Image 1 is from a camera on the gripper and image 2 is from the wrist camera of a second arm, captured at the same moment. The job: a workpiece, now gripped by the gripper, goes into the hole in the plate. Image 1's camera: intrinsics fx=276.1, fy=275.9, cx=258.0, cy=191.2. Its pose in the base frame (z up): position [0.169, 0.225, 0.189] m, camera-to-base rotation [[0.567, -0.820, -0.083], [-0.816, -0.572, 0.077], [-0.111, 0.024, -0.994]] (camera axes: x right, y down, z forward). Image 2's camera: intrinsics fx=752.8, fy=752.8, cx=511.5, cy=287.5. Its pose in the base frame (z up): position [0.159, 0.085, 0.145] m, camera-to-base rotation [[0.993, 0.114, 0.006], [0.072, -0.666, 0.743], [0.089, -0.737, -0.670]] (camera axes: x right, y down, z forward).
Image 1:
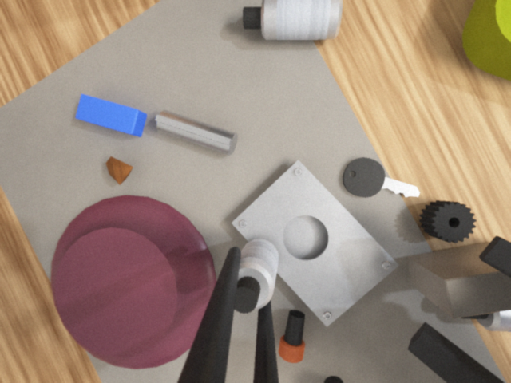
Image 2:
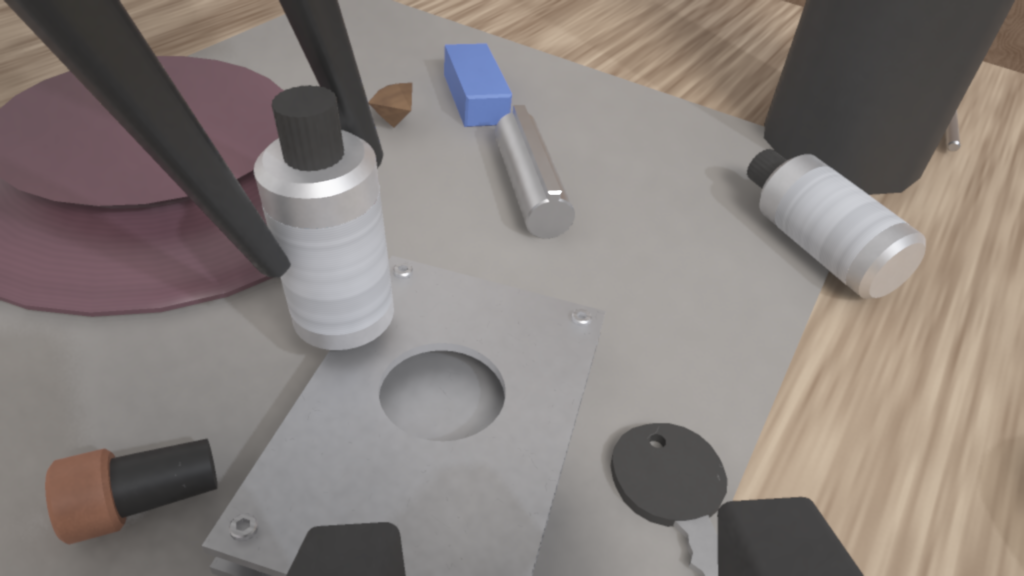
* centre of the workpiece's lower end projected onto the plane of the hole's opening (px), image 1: (260, 255)
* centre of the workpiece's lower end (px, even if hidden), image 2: (344, 318)
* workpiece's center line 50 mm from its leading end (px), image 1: (247, 290)
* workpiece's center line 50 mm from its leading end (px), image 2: (311, 142)

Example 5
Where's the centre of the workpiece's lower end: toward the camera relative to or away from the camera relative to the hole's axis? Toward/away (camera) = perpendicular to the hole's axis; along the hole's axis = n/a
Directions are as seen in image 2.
away

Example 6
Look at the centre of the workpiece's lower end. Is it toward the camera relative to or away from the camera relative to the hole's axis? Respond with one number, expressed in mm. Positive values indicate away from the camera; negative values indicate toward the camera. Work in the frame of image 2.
22

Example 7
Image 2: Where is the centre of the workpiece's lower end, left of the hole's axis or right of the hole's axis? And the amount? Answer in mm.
left, 22 mm

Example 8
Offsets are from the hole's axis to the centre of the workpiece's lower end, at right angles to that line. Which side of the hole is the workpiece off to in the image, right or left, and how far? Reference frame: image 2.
Left, 22 mm
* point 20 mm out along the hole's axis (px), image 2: (445, 328)
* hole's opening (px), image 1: (305, 237)
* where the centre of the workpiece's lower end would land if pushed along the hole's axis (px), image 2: (345, 324)

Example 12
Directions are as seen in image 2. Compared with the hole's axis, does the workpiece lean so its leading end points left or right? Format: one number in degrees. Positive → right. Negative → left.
4

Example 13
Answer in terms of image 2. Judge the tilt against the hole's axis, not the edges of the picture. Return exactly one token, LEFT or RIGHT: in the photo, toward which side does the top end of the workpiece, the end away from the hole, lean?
LEFT
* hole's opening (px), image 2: (442, 389)
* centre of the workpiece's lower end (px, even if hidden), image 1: (260, 256)
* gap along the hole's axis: 2 mm

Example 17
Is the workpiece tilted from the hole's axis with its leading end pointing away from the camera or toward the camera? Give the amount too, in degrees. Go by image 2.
away, 1 degree
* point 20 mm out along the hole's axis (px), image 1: (307, 244)
